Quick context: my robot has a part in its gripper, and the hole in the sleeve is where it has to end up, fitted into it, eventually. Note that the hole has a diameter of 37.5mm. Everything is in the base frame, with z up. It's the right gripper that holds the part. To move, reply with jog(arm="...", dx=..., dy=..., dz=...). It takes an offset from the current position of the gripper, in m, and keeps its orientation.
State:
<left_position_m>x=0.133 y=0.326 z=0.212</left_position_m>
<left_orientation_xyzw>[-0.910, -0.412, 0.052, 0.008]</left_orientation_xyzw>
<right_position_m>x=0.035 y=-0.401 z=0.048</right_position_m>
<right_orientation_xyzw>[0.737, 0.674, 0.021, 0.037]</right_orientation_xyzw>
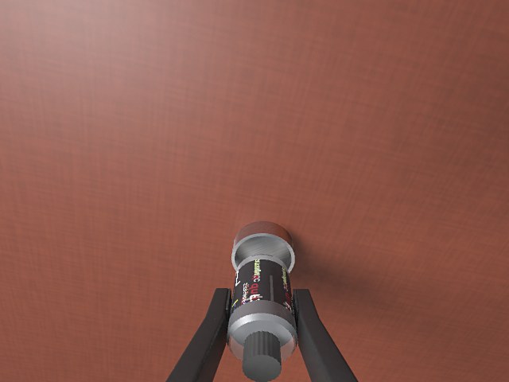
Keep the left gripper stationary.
jog(arm="left", dx=0.000, dy=0.000, dz=0.000)
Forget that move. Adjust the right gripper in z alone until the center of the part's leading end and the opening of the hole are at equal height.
jog(arm="right", dx=0.000, dy=0.000, dz=-0.009)
